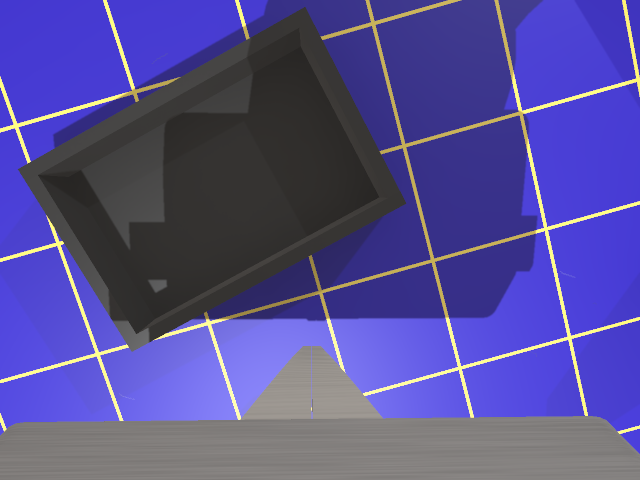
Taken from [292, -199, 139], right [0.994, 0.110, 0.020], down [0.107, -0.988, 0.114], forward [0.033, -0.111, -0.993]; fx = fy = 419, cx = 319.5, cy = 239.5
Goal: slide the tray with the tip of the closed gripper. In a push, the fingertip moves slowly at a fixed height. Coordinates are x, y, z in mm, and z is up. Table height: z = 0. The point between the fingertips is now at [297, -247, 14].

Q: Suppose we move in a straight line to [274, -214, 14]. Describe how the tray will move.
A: It slides along with almost no turn.
